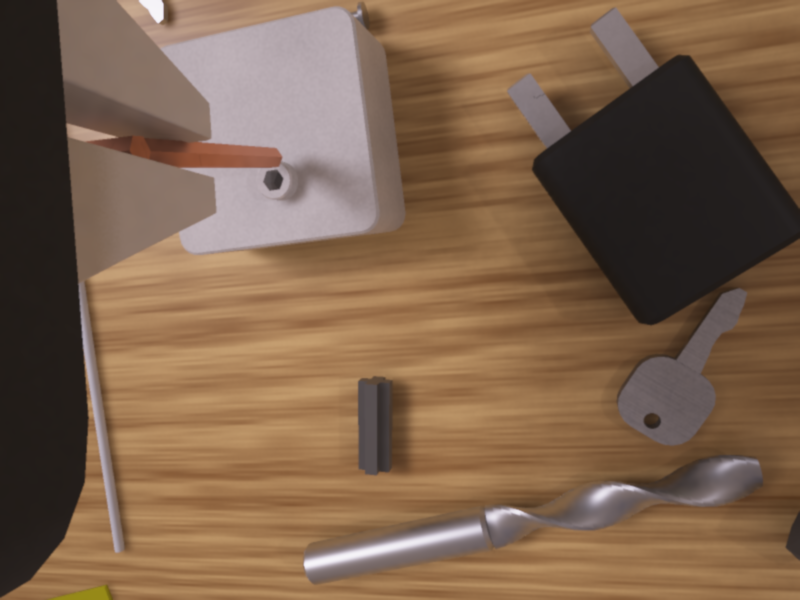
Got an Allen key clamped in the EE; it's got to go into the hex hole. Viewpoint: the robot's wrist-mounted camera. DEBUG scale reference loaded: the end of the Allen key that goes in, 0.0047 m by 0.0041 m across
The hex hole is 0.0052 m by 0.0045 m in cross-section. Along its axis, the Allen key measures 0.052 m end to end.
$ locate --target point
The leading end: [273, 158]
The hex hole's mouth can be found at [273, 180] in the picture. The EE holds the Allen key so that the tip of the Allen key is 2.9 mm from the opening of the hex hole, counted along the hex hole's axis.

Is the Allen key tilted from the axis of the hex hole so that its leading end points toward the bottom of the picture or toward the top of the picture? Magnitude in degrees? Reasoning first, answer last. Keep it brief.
Leading end at [273, 158]
30 mm back along its center line: [199, 155]
If it were straight, that would be at [197, 141]
The difference has a component of 13.5 px toward the bottom of the picture
At about 5.94 px/mm, that's 13.5 / 5.94 = 2.3 mm
Its rear end leans asin(2.3 / 30) = 4° that way, so its leading end points toward the top of the picture
So: 4 degrees up
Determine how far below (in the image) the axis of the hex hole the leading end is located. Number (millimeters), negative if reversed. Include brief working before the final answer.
Leading end at [273, 158], hex hole at [273, 180]
Gap along the axis ≈ 2.9 mm
Pushed straight in, it lands at [279, 159]
Its miss has a component of 21.6 px toward the top of the picture
Scale that way ≈ 4.55 px/mm
Offset = 21.6 / 4.55 = 4.7 mm
So: -4.7
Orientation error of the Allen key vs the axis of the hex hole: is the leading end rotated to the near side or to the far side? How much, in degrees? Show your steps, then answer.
Leading end at [273, 158]
30 mm back along its center line: [199, 155]
If it were straight, that would be at [197, 141]
The difference has a component of 3.8 px to the near side
At about 5.25 px/mm, that's 3.8 / 5.25 = 0.7 mm
Its rear end leans asin(0.7 / 30) = 1° that way, so its leading end points to the far side
So: 1 degree to the far side
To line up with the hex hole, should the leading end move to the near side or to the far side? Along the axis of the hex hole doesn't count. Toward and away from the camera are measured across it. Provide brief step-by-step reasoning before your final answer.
Leading end at [273, 158], hex hole at [273, 180]
Gap along the axis ≈ 2.9 mm
Pushed straight in, it lands at [279, 159]
Its miss has a component of 2.8 px to the near side
Scale that way ≈ 4.15 px/mm
Offset = 2.8 / 4.15 = 0.7 mm
So: Far side
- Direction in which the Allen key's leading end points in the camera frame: [0.23, -0.20, 0.95]
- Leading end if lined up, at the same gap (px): [267, 179]
